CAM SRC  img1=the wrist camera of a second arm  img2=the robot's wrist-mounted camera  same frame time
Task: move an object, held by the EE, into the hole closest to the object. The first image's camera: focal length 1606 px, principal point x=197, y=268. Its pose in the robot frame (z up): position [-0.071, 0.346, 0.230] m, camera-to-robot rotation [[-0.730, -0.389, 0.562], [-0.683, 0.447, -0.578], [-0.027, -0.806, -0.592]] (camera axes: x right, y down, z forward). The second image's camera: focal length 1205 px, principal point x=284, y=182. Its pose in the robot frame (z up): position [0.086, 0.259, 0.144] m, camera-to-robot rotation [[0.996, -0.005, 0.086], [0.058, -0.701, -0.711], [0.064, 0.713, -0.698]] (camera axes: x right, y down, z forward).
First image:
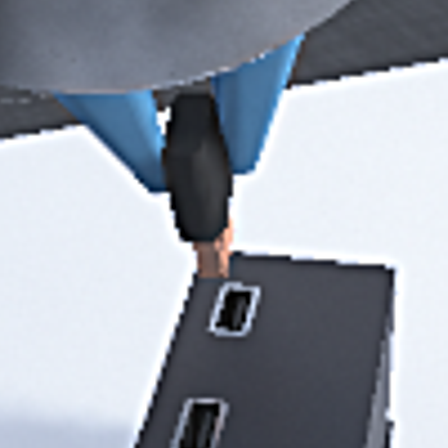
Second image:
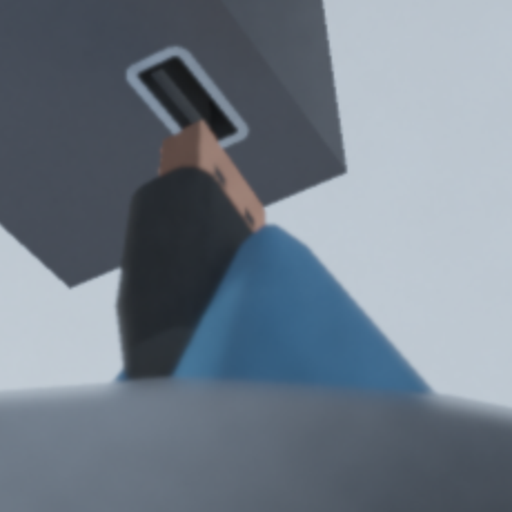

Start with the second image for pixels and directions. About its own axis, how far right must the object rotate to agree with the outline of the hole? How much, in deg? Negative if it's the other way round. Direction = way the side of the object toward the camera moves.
0.8
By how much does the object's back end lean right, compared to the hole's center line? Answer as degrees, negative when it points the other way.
-2.2
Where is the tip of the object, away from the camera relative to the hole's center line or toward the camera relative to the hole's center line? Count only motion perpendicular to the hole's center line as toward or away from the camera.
Toward
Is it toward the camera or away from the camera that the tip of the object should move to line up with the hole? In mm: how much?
Away, 1.5 mm
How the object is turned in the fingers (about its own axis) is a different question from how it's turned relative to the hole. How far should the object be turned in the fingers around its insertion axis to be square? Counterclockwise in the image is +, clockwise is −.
19.1°
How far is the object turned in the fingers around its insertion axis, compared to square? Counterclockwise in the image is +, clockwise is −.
-19.1°
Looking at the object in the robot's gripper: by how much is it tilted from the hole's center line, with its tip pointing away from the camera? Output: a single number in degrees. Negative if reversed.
14.3
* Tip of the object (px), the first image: x=217, y=254
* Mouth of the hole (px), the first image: x=234, y=309
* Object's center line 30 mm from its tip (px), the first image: x=190, y=134
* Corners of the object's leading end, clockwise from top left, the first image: x=210, y=229, x=235, y=229, x=225, y=279, x=200, y=279
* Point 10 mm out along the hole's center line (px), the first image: x=233, y=265
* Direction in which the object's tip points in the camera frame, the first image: [0.16, 0.65, 0.74]
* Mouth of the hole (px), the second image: x=188, y=103
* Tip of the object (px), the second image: x=215, y=176
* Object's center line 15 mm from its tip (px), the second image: x=212, y=266
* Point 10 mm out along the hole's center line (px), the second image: x=189, y=171
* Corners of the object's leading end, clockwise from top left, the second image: x=161, y=139, x=202, y=118, x=266, y=211, x=227, y=230
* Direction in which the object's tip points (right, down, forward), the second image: [-0.03, -0.52, 0.86]
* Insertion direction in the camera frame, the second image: [-0.06, -0.71, 0.70]
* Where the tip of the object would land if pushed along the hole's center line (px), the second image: x=212, y=92
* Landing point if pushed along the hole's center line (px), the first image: x=219, y=308
